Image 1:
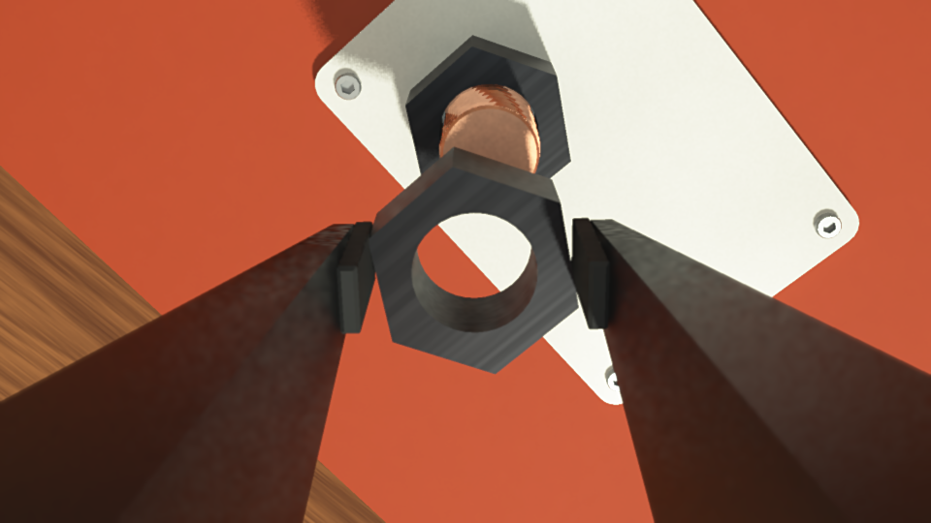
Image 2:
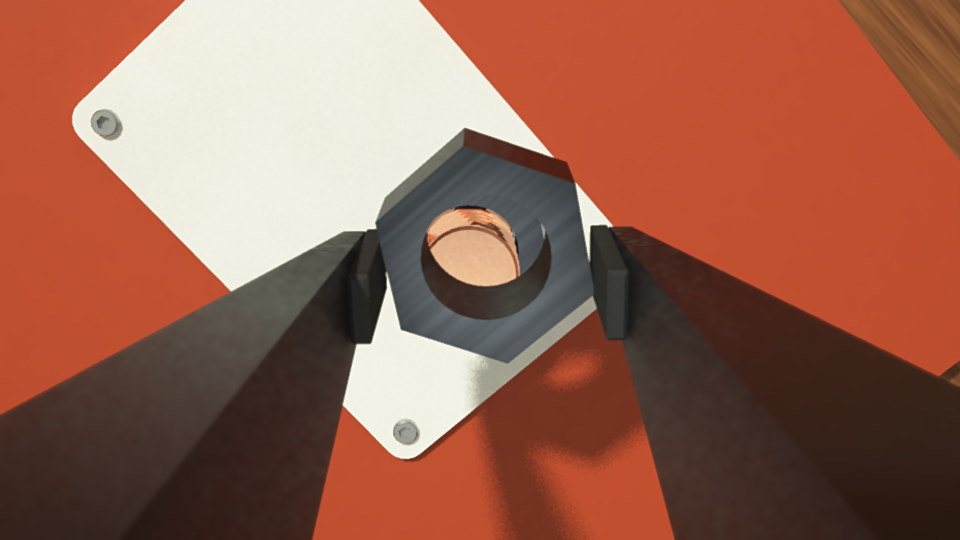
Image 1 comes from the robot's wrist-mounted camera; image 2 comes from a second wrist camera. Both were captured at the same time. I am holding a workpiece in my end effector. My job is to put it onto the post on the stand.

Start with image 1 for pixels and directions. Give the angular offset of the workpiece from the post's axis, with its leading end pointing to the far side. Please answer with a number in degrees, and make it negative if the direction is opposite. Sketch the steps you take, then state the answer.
Leading end at [474, 244]
10 mm back along its center line: [474, 265]
If it were straight, that would be at [473, 269]
The difference has a component of 3.8 px to the near side
At about 6.82 px/mm, that's 3.8 / 6.82 = 0.6 mm
Its tail end leans asin(0.6 / 10) = 3° that way, so its leading end points to the far side
=> 3
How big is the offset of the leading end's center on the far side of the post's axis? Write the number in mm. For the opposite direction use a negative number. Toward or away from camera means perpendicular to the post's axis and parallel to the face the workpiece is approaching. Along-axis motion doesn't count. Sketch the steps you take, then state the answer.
Image 1: leading end at [474, 244], post at [489, 155]
Image 2: leading end at [485, 229], post at [469, 275]
Let g be the gap along the axis, d the offset away from image 1's camera, and s the offset to the right in image 1
s ≈ -2.5 mm
In image 1 it looks 12.8 mm out along the axis: 0.26 g + 0.97 d + 0.03 s = 12.8
In image 2 it looks -6.4 mm out along the axis: 0.26 g - 0.96 d + 0.02 s = -6.4
Solving: g = 12.4 mm, d = 10.0 mm
=> 10.0
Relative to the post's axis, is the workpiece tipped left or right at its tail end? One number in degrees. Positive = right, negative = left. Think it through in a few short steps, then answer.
Leading end at [474, 244]
10 mm back along its center line: [474, 265]
If it were straight, that would be at [473, 269]
The difference has a component of 0.9 px right
At about 7.35 px/mm, that's 0.9 / 7.35 = 0.1 mm
Its tail end leans asin(0.1 / 10) = 1° that way, so its leading end points left
=> 1
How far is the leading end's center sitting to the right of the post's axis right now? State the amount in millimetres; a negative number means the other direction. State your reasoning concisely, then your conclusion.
Leading end at [474, 244], post at [489, 155]
Gap along the axis ≈ 12.5 mm
Pushed straight on, it lands at [474, 216]
Its miss has a component of 16.2 px left
Scale that way ≈ 6.4 px/mm
Offset = 16.2 / 6.4 = 2.5 mm
=> -2.5
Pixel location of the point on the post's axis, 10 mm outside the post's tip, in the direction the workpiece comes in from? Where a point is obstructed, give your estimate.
[490, 173]
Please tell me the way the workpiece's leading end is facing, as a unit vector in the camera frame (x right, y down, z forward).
[0.00, -0.30, 0.95]
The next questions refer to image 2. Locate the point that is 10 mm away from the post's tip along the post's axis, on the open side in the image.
[469, 293]
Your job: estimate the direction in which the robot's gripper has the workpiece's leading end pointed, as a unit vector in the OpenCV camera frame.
[0.00, -0.30, 0.95]
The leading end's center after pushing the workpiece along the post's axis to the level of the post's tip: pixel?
[484, 211]
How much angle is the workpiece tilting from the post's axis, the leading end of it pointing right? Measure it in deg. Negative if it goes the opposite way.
1
